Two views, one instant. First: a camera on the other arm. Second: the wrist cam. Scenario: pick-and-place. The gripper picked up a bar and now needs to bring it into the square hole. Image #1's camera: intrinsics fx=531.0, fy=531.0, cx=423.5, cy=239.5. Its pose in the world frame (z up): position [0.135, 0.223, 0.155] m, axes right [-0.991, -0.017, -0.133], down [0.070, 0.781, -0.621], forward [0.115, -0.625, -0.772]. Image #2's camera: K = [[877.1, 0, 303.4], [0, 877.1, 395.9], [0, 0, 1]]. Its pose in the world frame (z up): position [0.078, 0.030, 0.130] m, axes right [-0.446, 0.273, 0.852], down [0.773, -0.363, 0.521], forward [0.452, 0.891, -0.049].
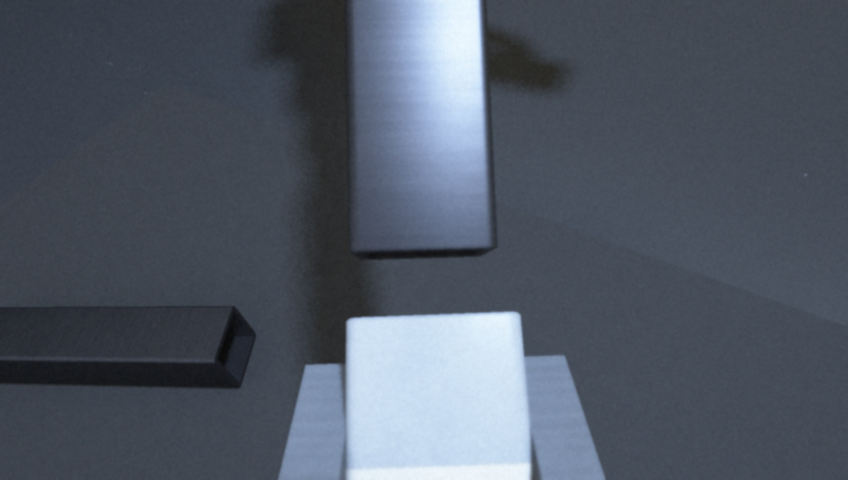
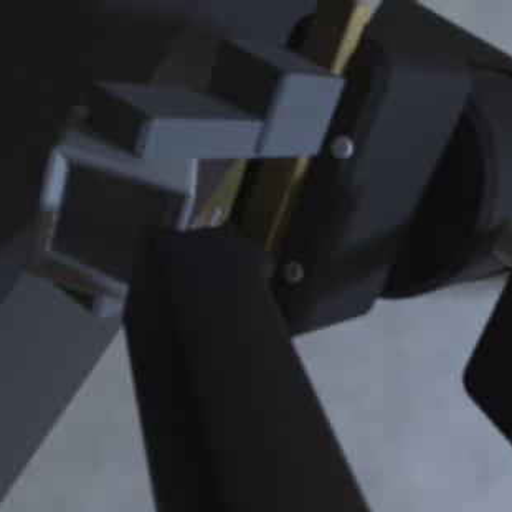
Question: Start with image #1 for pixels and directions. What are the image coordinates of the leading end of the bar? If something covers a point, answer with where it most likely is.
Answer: (422, 254)
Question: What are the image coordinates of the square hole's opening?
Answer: (433, 325)
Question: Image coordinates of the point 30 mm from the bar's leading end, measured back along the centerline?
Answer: (416, 62)
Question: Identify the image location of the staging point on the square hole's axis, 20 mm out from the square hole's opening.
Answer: (429, 216)
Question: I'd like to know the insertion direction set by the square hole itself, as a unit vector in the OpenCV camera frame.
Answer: [0.04, 0.96, -0.28]
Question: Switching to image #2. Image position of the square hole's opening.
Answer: (107, 232)
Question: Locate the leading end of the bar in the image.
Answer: (185, 282)
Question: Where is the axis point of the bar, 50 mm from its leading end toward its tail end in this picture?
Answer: (236, 450)
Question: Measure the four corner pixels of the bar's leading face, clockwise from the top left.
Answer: (143, 222), (251, 243), (222, 336), (119, 320)
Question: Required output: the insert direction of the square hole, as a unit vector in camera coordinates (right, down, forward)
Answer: [-0.08, -0.54, 0.84]
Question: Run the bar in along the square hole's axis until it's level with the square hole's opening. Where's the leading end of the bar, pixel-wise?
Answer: (186, 262)
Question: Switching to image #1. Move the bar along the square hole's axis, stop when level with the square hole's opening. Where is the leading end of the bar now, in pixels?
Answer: (424, 312)
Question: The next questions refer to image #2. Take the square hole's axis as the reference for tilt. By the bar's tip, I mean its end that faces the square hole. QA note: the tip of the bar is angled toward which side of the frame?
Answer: Left
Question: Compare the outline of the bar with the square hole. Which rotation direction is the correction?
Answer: Clockwise
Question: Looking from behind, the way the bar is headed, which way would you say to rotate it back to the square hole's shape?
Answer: Clockwise.
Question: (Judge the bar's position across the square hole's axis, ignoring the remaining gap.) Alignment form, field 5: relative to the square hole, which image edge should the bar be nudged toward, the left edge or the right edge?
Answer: Left edge
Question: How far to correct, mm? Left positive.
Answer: 15.5 mm
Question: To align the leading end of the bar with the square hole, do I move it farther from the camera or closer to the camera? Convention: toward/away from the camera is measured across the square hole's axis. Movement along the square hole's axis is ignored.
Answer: Closer
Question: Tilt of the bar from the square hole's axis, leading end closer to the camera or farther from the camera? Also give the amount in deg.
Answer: Closer, 1 degree
